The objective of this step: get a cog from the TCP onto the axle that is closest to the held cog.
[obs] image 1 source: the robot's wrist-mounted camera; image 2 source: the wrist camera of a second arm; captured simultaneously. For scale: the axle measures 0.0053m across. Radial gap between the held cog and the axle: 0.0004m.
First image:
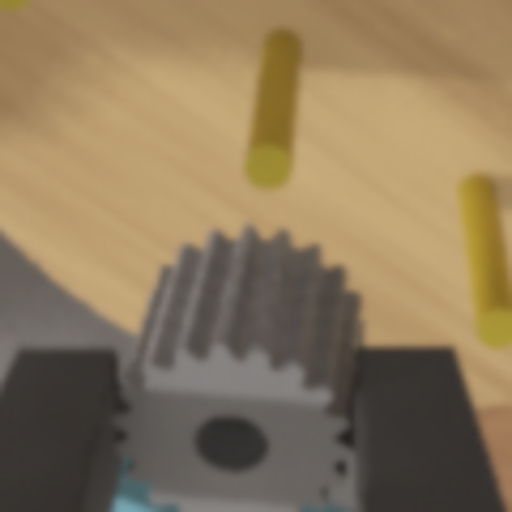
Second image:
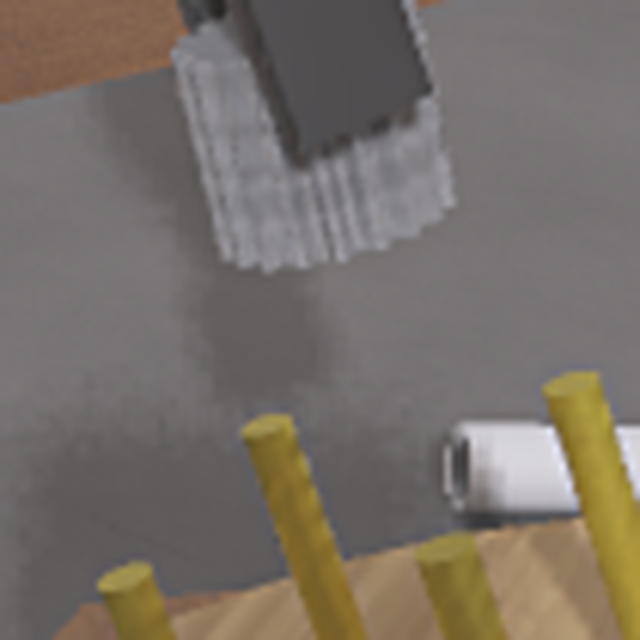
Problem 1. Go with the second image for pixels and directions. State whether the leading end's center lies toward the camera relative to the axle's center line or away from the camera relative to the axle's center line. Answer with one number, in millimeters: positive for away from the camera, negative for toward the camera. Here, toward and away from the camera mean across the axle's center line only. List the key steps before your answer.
The second image: leading end at (336, 222), axle at (444, 547)
The first image: leading end at (257, 316), axle at (268, 168)
Let g be the gap along the axis, d the offset away from the second image's camera, and s the offset to the right in the second image
s ≈ 0.1 mm
In the second image it looks 28.4 mm out along the axis: 0.92 g + 0.4 d = 28.4
In the first image it looks 0.6 mm across the axis (right is positive): 1.0 d - 0.03 s = 0.6
Solving: g = 30.6 mm, d = 0.6 mm
Answer: 0.6
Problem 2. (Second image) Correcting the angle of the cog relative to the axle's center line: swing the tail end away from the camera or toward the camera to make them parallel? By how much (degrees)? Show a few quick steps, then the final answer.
Leading end at (336, 222)
10 mm back along its center line: (309, 109)
If it were straight, that would be at (298, 111)
The difference has a component of 1.5 px toward the camera
At about 2.83 px/mm, that's 1.5 / 2.83 = 0.5 mm
Its tail end leans asin(0.5 / 10) = 3° that way, so its leading end points away from the camera
Answer: Away, 3°
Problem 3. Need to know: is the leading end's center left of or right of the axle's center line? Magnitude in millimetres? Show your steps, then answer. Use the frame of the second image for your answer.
Leading end at (336, 222), axle at (444, 547)
Gap along the axis ≈ 30.7 mm
Pushed straight on, it lands at (445, 544)
Its miss has a component of 1.6 px right
Scale that way ≈ 12.06 px/mm
Offset = 1.6 / 12.06 = 0.1 mm
Answer: Right, 0.1 mm
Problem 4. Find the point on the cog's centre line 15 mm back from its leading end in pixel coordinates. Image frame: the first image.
(235, 424)
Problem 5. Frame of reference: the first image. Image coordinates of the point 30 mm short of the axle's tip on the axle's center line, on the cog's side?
(251, 310)
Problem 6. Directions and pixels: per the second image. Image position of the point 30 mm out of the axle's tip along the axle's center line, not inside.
(337, 232)
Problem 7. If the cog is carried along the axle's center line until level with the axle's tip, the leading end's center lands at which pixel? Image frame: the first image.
(273, 170)
